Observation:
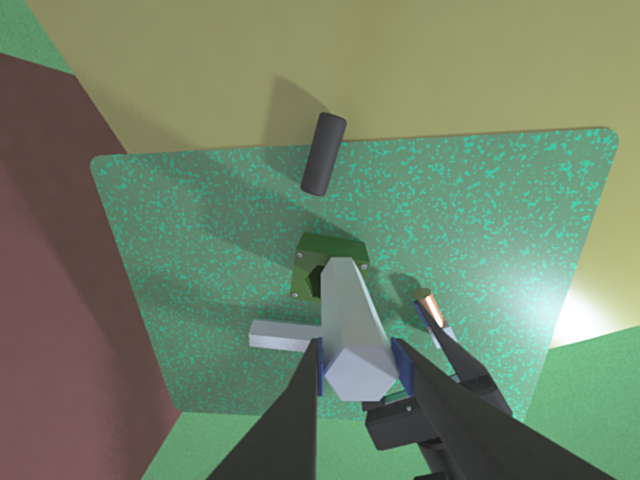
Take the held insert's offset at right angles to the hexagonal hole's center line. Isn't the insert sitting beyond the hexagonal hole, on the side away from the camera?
No

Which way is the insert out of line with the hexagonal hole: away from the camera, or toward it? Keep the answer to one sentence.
It is out of line toward the camera.

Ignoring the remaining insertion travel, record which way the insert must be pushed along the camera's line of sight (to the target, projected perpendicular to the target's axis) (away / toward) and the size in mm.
Away, 17 mm

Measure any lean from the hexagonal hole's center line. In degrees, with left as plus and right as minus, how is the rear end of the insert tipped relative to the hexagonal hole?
-4°

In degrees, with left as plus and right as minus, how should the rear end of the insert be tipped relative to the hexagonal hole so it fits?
+4°

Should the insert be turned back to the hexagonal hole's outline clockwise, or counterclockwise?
clockwise

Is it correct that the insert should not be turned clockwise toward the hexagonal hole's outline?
No

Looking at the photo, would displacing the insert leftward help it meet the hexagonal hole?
Yes

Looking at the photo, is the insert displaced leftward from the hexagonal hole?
No

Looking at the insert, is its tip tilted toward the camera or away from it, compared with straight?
away

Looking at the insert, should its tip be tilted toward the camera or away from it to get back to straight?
toward
